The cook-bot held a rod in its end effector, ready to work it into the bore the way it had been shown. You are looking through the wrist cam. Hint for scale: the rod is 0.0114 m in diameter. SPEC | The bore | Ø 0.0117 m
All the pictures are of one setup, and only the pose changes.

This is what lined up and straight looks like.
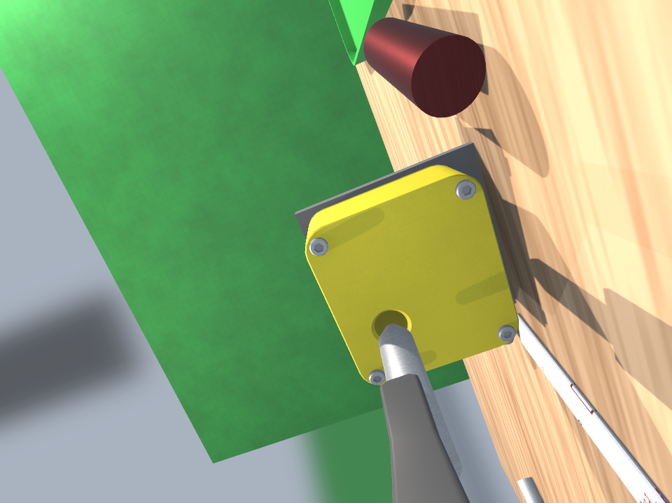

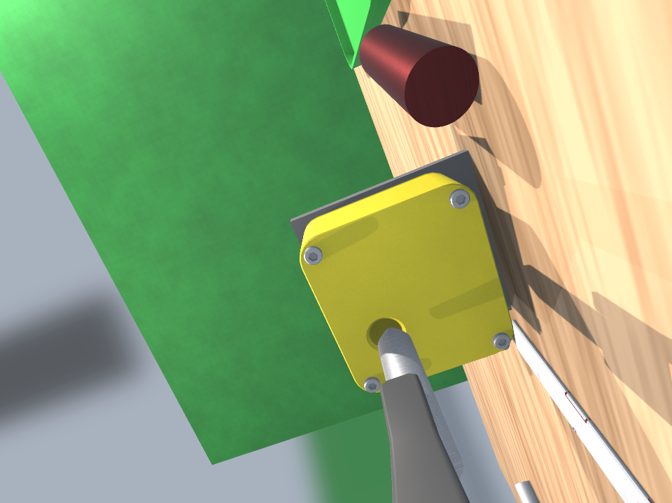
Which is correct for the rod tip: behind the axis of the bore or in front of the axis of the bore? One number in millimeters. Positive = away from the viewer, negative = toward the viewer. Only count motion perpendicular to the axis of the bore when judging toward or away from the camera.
-0.6
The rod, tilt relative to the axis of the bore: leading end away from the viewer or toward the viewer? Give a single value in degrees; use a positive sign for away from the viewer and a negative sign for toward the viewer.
2
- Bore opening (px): (386, 334)

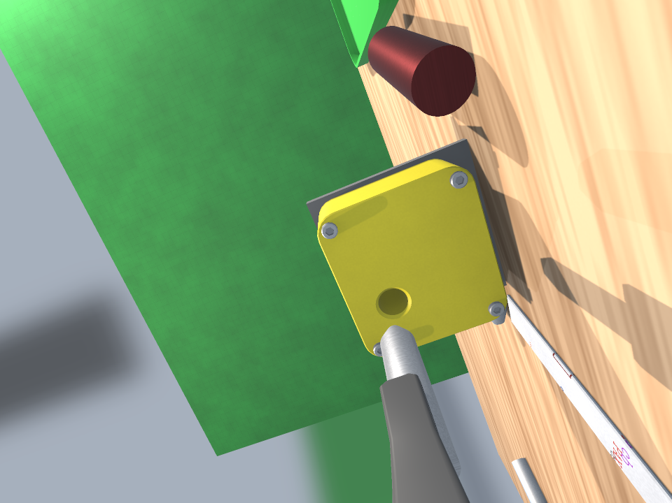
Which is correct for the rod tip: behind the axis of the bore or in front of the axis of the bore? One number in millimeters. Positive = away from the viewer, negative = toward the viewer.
0.1
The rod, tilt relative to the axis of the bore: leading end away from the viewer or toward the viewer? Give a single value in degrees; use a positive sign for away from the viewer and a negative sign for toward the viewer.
1
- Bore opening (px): (393, 303)
